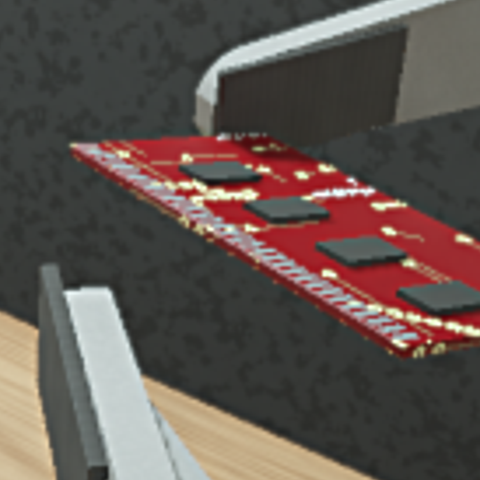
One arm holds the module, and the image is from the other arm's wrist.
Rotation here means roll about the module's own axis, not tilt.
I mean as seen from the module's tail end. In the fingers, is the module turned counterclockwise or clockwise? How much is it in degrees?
clockwise, 5°
